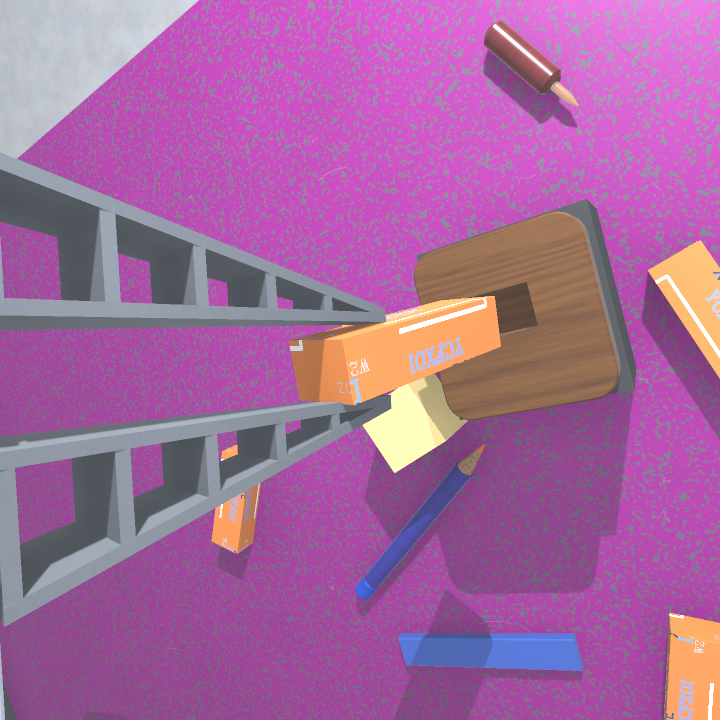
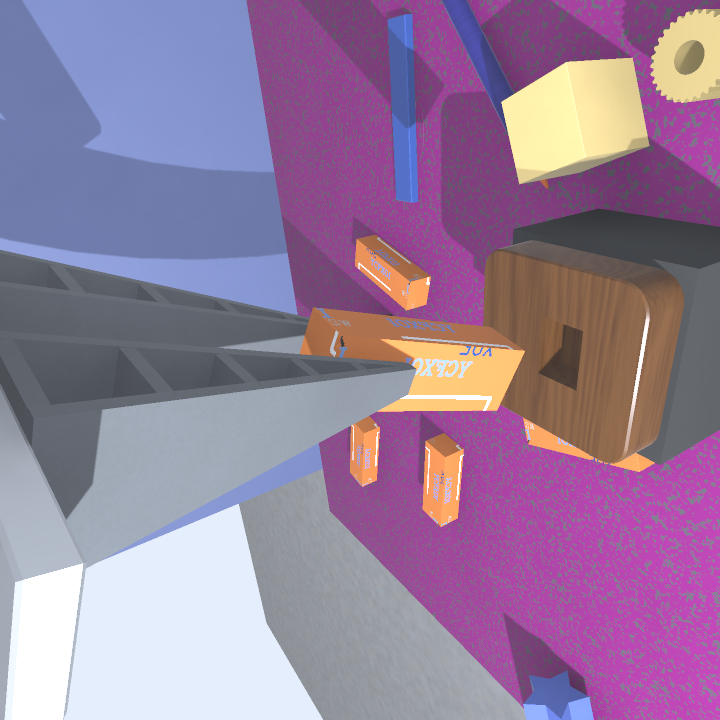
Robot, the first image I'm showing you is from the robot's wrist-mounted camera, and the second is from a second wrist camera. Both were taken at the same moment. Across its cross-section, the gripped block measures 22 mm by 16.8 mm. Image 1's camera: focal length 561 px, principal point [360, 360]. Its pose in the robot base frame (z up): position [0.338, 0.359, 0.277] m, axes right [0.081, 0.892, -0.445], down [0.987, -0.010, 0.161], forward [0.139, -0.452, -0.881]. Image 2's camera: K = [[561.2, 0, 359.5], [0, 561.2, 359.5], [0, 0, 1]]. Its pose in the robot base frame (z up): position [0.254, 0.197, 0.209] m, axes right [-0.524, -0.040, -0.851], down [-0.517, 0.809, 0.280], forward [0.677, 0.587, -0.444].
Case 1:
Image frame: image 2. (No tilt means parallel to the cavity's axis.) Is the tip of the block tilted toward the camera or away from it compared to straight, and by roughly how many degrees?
Away from the camera, 11.6°
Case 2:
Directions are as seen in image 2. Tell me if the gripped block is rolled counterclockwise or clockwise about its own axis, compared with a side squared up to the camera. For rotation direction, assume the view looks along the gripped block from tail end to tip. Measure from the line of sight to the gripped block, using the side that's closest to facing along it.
clockwise
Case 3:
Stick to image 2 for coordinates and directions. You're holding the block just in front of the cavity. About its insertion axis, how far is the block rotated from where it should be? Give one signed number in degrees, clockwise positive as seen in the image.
+9.0°
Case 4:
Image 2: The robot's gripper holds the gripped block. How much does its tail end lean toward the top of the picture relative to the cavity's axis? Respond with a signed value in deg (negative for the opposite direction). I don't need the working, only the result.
+16.3
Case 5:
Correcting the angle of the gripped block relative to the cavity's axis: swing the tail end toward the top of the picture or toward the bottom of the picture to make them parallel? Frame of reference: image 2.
down
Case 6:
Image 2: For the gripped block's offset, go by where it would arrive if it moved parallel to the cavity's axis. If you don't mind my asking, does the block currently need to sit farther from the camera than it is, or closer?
farther
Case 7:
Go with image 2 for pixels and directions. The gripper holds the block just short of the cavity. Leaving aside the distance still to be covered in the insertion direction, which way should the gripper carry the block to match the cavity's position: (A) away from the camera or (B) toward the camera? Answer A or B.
A
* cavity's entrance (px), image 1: [502, 312]
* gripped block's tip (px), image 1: [469, 322]
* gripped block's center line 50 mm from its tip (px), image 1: [366, 356]
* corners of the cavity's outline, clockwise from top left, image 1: [468, 297], [526, 281], [538, 326], [480, 340]
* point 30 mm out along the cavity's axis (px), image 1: [483, 319]
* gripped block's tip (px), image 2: [493, 368]
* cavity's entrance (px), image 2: [559, 353]
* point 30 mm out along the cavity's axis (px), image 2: [496, 378]
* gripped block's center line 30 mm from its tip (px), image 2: [424, 364]
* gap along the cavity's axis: 31.7 mm
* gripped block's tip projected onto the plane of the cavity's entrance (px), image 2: [560, 342]
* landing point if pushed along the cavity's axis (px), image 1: [492, 314]
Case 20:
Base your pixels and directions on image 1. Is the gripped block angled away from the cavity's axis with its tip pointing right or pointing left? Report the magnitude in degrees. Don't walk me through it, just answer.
right, 18.8 degrees
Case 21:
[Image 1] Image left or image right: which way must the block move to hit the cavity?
Image right
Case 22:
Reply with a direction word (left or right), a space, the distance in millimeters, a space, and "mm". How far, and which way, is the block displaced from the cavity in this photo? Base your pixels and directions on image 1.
left 4.1 mm
